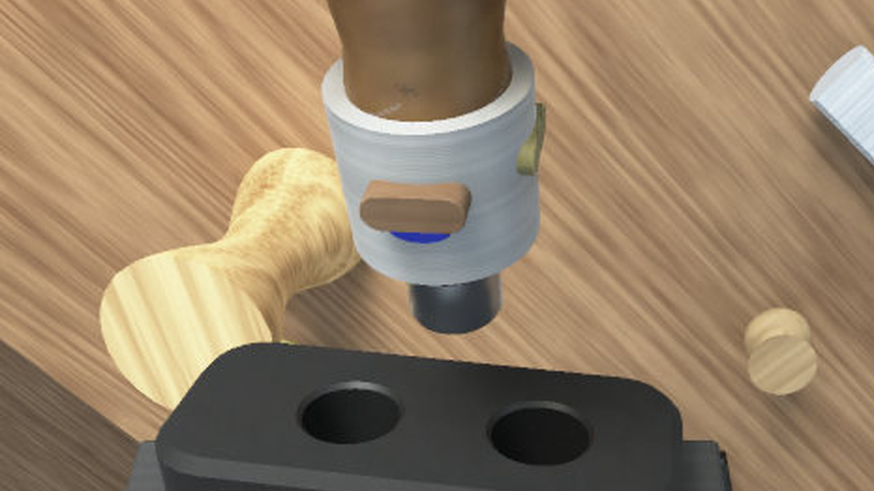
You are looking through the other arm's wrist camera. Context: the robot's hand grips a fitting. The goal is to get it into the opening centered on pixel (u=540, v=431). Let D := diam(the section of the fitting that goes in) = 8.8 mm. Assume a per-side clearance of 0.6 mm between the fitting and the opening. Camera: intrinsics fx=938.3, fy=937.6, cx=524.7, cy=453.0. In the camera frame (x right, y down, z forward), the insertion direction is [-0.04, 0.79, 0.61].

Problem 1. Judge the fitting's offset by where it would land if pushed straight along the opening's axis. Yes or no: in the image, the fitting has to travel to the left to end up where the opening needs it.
No
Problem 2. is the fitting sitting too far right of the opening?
no
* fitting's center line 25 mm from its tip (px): (424, 45)
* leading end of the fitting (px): (456, 304)
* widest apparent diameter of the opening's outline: 99 px
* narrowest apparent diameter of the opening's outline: 59 px
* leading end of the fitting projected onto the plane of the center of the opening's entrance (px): (457, 413)
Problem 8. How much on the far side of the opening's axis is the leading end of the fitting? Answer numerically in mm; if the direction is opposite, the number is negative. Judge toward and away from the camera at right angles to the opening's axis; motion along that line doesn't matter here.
+2.8
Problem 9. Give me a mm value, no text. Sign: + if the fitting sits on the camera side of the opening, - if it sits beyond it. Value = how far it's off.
-2.8
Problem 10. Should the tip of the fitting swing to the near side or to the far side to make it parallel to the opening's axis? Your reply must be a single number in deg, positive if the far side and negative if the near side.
-11
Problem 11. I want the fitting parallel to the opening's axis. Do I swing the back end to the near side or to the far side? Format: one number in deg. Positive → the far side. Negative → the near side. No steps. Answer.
+11
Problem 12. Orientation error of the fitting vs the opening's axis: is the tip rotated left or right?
right
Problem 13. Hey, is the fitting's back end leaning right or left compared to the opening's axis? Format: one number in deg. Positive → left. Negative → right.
+5
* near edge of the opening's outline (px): (541, 462)
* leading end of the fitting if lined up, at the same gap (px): (547, 322)
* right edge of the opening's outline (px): (589, 433)
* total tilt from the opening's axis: 12°
